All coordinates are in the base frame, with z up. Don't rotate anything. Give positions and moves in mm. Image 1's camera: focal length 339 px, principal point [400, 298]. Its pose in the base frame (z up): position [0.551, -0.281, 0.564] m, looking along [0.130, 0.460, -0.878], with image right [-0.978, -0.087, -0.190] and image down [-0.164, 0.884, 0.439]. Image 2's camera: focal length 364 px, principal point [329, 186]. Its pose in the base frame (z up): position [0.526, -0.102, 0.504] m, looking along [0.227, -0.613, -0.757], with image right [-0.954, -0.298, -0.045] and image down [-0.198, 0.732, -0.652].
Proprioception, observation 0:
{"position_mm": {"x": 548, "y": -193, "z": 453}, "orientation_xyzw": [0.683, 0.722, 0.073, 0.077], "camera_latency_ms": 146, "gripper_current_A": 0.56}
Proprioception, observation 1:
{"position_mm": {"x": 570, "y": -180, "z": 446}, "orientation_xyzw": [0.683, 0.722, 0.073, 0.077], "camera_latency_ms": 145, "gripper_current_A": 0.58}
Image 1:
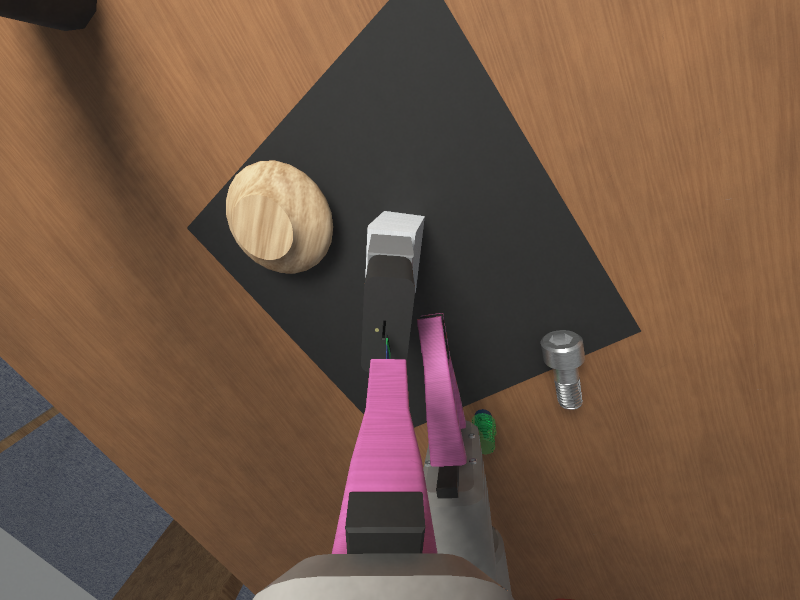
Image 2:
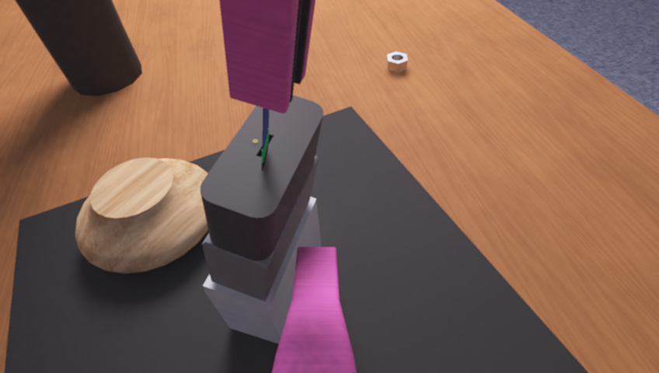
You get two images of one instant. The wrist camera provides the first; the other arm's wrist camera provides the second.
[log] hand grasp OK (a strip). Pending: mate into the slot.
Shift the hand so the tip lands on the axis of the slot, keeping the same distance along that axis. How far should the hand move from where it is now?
{"x": 3, "y": -7, "z": 1}
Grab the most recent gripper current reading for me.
0.58 A
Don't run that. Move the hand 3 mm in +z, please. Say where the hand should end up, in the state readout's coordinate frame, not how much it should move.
{"x": 570, "y": -180, "z": 449}
